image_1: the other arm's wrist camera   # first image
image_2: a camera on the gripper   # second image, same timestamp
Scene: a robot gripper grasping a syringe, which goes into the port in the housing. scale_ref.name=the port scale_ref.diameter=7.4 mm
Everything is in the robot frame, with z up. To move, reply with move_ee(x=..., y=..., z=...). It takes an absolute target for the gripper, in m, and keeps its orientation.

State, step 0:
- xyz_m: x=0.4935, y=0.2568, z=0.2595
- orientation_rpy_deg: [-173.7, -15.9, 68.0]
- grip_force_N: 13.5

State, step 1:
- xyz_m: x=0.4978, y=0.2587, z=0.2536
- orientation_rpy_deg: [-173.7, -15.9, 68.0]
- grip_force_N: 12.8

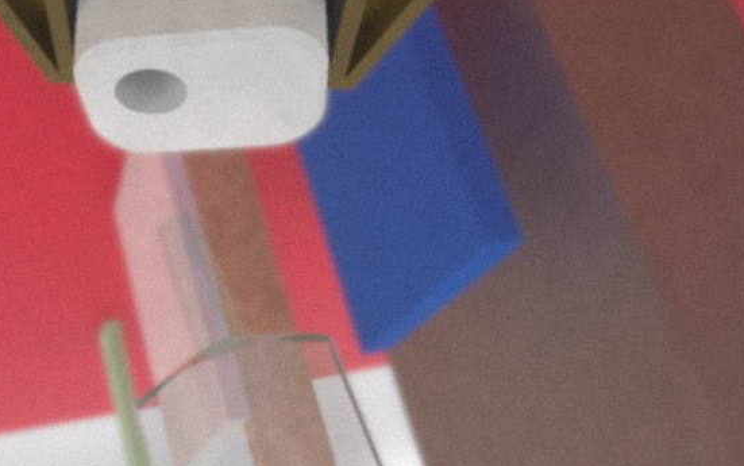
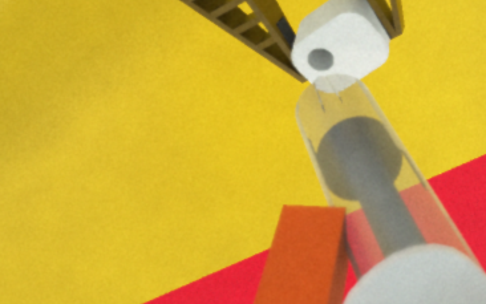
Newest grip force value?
12.8 N
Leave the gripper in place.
move_ee(x=0.4978, y=0.2587, z=0.2536)
